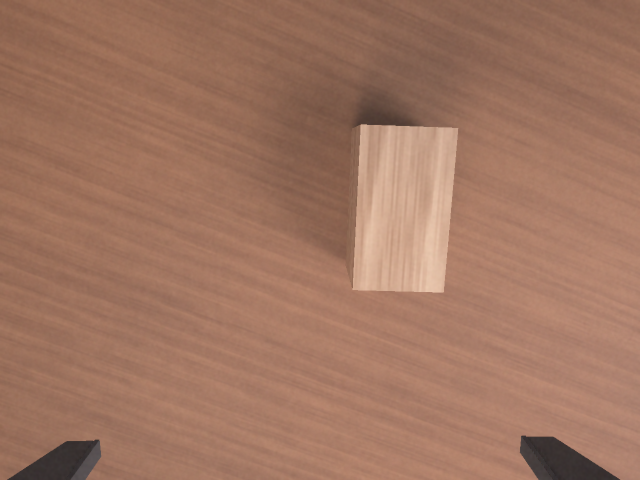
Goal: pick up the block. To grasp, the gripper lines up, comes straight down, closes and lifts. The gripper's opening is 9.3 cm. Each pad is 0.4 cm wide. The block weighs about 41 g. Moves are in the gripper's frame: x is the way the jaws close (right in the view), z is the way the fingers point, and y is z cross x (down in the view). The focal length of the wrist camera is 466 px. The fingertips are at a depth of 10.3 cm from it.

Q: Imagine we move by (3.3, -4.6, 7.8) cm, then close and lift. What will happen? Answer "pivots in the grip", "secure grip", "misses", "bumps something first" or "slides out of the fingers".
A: secure grip

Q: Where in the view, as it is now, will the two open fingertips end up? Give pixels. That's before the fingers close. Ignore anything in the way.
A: (276, 198) and (527, 198)
